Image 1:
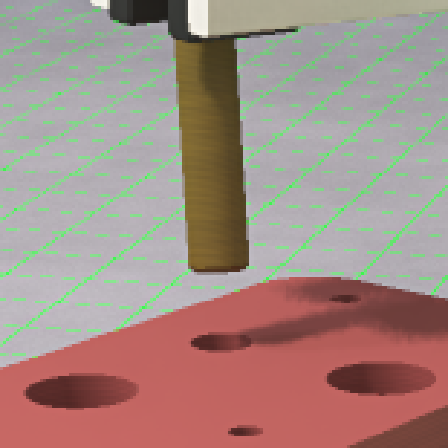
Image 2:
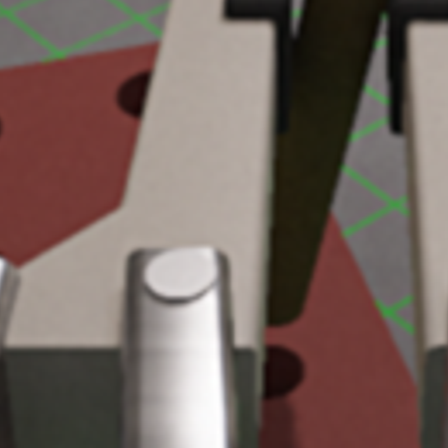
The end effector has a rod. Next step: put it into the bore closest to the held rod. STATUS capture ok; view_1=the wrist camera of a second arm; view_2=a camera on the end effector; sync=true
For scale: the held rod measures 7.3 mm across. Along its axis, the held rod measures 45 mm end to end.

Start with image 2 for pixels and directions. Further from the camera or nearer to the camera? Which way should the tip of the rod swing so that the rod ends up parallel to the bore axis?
nearer
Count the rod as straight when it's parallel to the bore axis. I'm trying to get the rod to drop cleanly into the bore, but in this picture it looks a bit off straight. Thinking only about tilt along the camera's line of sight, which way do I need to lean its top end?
Away from the camera
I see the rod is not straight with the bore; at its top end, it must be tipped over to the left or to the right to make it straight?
It must be tipped to the left.
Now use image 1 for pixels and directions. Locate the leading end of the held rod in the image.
(219, 271)
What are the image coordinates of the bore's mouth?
(221, 342)
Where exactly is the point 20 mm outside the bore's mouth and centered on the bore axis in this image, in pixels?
(218, 182)
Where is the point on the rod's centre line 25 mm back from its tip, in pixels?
(206, 63)
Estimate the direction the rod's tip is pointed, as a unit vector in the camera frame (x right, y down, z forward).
[0.05, 0.99, 0.10]
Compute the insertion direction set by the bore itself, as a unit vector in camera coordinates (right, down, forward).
[-0.02, 0.96, 0.29]
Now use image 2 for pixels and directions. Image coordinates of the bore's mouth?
(268, 371)
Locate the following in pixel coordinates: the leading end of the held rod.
(267, 304)
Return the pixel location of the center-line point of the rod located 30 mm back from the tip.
(326, 74)
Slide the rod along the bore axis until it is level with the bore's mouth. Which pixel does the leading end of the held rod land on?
(268, 370)
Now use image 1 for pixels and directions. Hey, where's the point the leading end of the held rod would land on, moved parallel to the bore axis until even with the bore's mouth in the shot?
(220, 342)
